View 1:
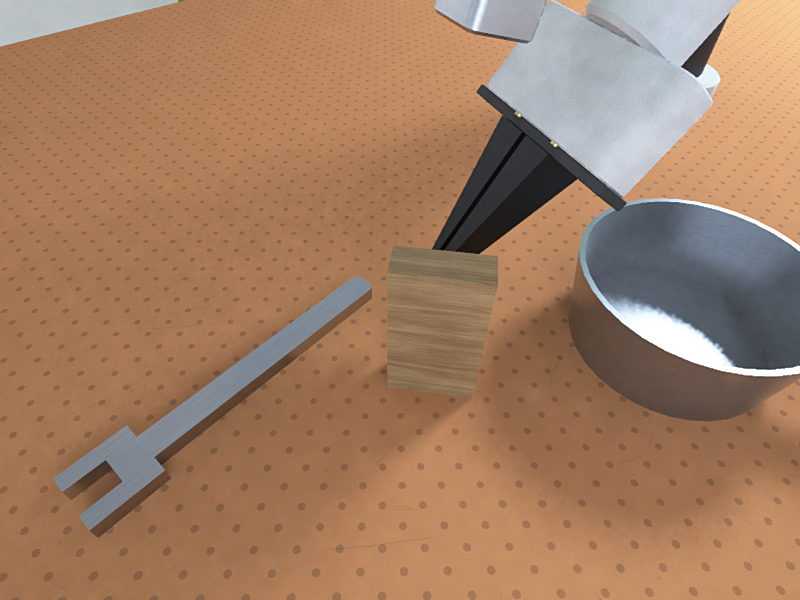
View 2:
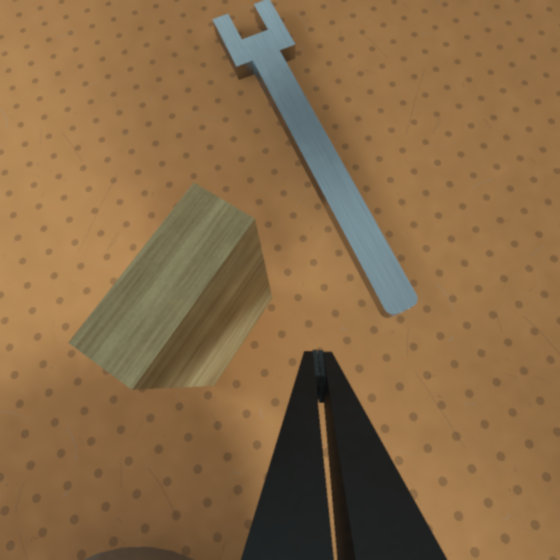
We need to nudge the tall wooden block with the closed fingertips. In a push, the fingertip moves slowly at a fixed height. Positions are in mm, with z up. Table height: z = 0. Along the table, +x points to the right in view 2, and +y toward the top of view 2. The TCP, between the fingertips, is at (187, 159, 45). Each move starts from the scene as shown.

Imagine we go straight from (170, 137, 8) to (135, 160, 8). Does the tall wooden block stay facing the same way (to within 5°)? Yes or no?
No

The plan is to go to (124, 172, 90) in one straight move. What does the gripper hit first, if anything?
The tall wooden block

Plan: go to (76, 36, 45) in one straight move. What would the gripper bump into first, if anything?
The pan

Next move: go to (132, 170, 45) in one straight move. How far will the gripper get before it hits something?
About 32 mm
